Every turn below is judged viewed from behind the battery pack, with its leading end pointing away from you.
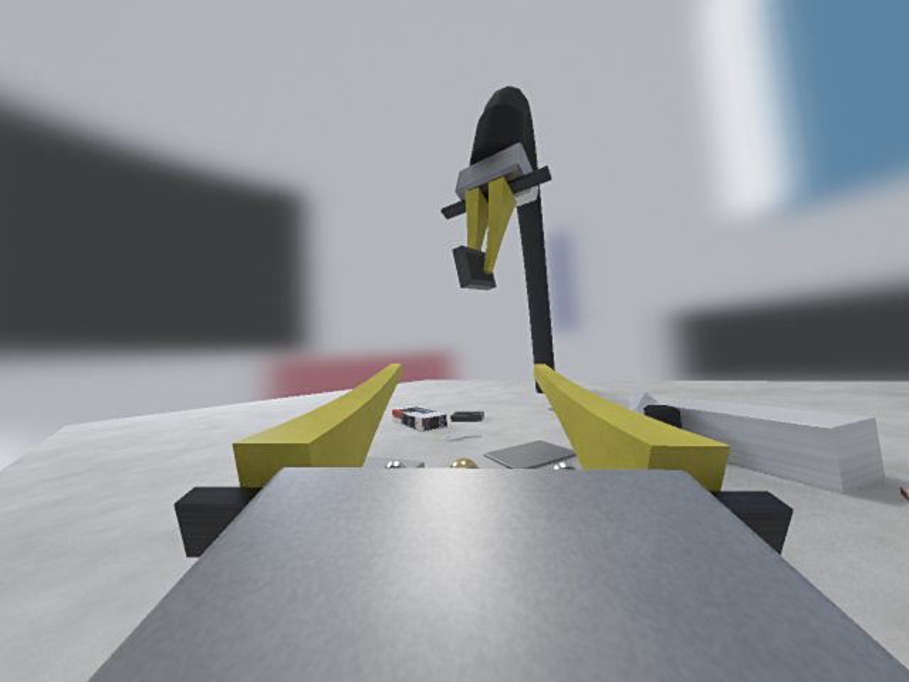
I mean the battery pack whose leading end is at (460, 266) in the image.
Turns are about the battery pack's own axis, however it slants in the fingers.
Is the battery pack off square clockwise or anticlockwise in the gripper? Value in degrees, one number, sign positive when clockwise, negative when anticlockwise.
6
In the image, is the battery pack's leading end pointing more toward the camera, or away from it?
Toward
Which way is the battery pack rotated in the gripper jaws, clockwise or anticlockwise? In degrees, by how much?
Clockwise, 6°
